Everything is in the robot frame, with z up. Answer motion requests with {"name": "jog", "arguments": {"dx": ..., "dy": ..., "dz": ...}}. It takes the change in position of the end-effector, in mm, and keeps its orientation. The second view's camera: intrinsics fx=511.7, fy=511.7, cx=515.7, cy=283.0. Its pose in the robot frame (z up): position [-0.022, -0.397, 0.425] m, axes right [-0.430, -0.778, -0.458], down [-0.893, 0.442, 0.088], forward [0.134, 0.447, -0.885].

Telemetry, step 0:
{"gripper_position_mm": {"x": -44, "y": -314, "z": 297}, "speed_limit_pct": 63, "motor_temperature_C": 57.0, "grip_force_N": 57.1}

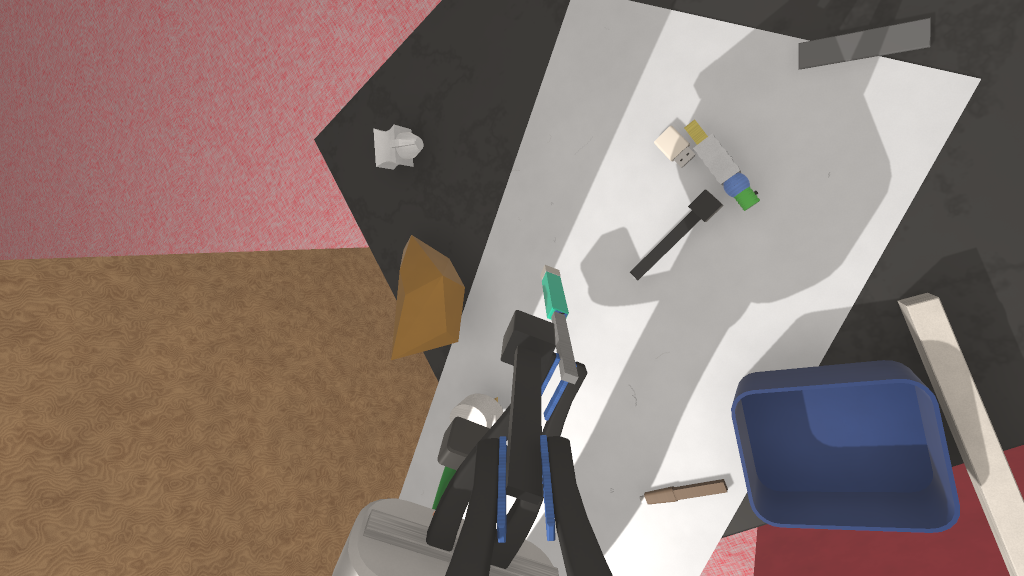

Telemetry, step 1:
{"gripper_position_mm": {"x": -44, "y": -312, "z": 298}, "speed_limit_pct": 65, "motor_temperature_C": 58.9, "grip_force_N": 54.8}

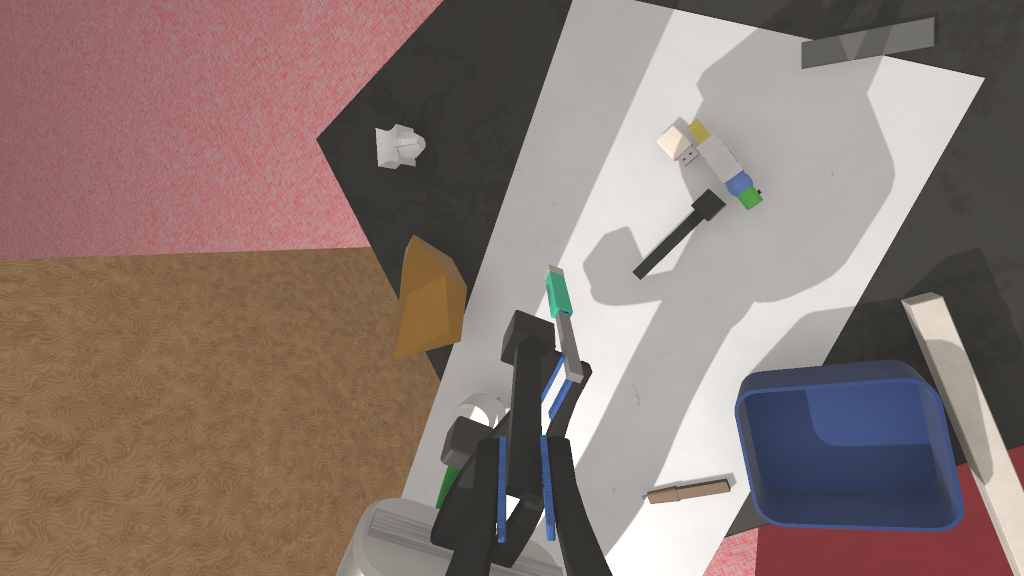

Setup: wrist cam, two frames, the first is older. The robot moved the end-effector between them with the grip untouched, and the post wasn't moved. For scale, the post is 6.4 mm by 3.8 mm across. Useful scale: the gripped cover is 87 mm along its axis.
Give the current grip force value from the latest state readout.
54.8 N

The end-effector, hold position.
{"name": "jog", "arguments": {"dx": 0, "dy": 0, "dz": 0}}

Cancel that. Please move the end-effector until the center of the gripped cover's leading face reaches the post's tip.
{"name": "jog", "arguments": {"dx": -26, "dy": -1, "dz": -17}}
